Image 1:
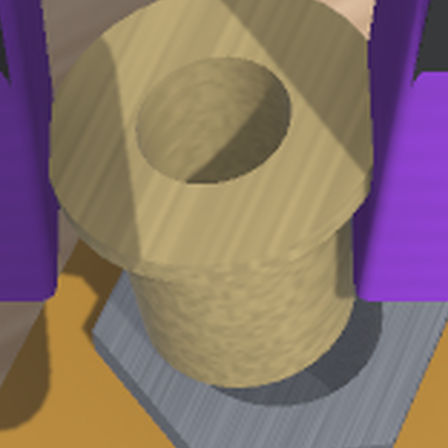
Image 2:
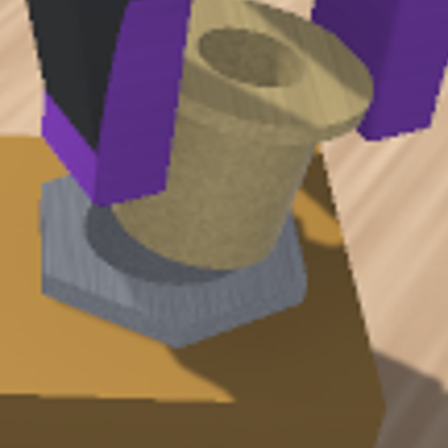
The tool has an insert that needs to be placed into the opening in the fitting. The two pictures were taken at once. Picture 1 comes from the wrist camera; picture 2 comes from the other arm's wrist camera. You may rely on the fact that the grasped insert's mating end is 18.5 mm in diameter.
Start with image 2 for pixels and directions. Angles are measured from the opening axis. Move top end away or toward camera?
toward
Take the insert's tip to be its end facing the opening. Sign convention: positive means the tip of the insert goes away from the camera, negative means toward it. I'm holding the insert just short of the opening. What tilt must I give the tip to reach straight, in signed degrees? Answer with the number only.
4
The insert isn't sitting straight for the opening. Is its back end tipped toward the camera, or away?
Away
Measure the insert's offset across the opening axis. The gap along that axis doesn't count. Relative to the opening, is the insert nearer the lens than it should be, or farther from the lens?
Farther
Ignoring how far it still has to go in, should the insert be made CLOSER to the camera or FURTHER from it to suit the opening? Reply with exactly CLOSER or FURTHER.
CLOSER
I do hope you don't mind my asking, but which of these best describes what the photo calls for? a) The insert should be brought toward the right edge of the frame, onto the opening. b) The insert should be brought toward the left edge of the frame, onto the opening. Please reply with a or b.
b
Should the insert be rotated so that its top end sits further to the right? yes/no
no
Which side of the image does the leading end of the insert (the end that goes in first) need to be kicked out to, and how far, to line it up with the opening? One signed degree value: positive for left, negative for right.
-9°
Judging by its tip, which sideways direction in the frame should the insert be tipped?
Right
